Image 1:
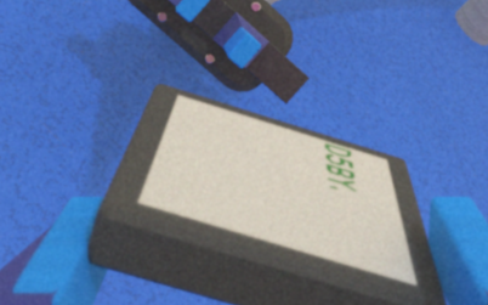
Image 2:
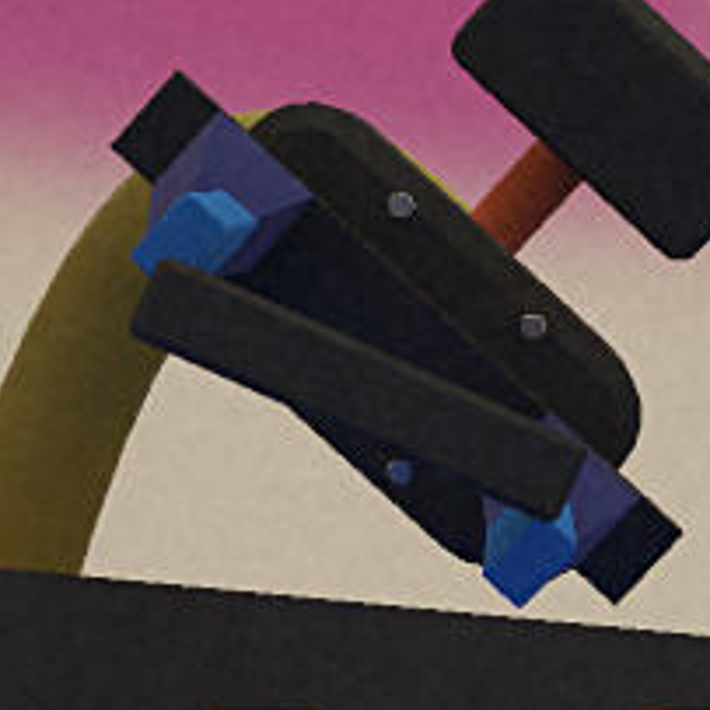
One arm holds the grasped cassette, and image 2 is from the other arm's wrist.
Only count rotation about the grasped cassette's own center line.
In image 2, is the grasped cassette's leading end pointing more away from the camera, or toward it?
Toward
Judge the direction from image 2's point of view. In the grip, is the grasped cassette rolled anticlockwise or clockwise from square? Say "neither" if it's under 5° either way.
Anticlockwise
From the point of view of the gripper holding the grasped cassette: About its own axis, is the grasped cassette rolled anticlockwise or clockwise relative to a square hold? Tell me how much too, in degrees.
Clockwise, 18.0°
